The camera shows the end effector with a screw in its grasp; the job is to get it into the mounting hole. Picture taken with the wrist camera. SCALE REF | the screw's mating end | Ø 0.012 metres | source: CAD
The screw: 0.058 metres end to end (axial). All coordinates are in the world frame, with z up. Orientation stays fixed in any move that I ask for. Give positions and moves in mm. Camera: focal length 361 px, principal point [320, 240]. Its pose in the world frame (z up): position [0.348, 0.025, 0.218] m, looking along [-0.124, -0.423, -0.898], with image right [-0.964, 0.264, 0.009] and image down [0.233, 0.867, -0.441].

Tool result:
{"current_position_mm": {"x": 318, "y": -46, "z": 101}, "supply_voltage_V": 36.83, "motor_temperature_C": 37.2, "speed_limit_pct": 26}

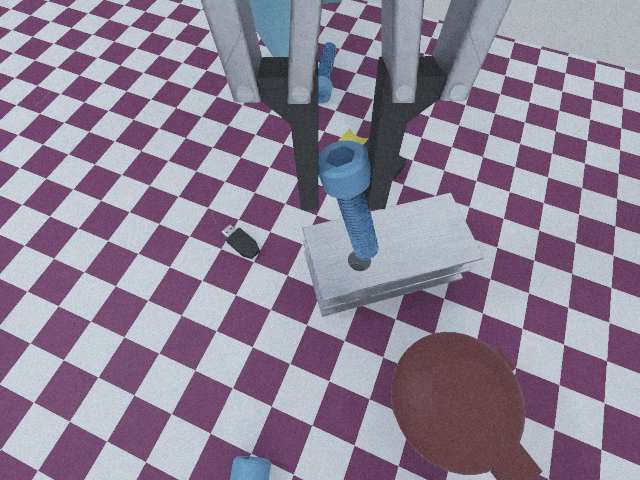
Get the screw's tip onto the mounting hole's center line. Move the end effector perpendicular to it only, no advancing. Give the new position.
{"x": 316, "y": -52, "z": 101}
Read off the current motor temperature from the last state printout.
37.2 C
